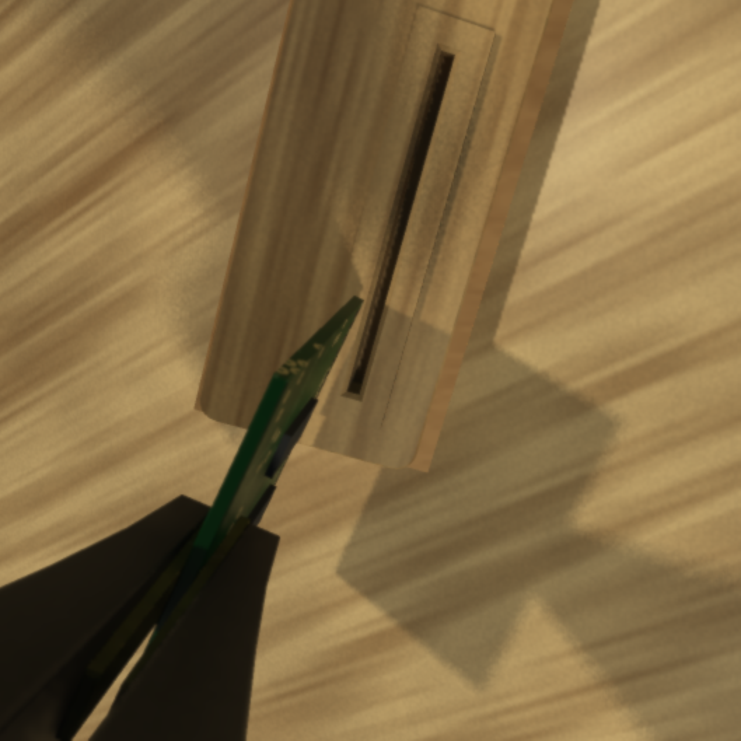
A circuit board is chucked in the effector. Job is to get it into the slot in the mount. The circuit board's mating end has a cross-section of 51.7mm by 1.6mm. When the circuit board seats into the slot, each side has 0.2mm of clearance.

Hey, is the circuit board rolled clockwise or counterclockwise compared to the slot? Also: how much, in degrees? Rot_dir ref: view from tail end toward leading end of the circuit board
10° clockwise
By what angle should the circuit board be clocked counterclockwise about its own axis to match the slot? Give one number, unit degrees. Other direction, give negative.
+10
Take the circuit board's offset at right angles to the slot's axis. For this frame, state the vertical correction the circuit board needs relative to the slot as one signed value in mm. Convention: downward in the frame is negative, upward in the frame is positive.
+32.3 mm
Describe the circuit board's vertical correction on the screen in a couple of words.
Move it up
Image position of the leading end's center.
[287, 447]
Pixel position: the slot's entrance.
[397, 231]
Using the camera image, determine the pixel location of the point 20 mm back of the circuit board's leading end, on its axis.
[243, 509]
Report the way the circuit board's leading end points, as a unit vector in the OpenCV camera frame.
[-0.05, -0.21, 0.98]
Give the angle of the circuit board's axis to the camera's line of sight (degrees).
27
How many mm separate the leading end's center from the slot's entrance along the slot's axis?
Can't tell exactly when looking along the axis: roughly 0 to 5 mm. A look from the side would help.
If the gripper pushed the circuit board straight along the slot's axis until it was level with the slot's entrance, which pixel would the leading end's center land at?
[292, 441]
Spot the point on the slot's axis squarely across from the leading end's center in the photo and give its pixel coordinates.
[395, 232]
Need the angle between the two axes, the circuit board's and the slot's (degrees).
0
